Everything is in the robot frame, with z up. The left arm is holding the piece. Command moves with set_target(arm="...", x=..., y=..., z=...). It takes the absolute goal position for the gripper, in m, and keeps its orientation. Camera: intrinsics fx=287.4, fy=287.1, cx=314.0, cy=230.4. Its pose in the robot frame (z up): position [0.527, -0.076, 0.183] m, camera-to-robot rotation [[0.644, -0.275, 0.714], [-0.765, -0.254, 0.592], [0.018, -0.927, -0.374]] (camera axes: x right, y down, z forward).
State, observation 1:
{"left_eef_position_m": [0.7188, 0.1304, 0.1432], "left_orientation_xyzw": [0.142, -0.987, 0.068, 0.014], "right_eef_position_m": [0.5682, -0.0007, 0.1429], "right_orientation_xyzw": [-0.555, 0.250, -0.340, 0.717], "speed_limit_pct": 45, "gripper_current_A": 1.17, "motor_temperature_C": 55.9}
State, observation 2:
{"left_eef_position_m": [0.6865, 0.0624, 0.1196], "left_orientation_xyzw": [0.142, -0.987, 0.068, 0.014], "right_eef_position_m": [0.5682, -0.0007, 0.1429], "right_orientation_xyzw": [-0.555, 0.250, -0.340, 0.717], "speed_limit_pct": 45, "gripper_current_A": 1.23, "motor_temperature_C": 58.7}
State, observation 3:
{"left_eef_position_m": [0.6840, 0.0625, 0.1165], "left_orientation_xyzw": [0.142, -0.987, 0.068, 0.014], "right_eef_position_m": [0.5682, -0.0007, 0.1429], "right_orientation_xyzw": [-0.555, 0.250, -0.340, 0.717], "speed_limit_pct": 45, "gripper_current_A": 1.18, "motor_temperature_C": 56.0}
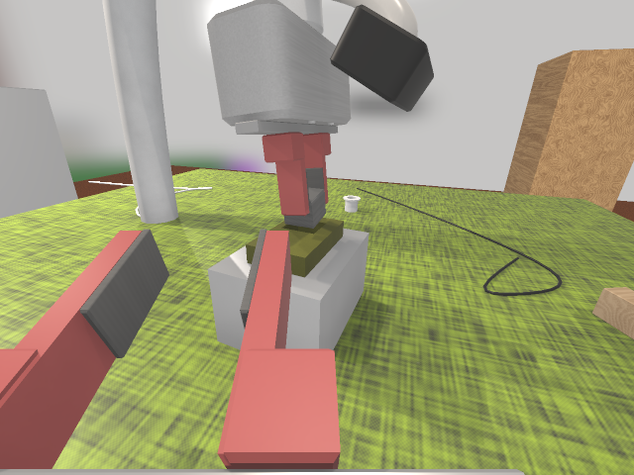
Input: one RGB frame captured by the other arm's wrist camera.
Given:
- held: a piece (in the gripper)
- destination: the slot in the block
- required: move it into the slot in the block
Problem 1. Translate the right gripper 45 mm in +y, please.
set_target(arm="right", x=0.5682, y=0.0443, z=0.1429)
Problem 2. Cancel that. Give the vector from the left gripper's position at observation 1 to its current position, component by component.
[-0.0348, -0.0679, -0.0267]
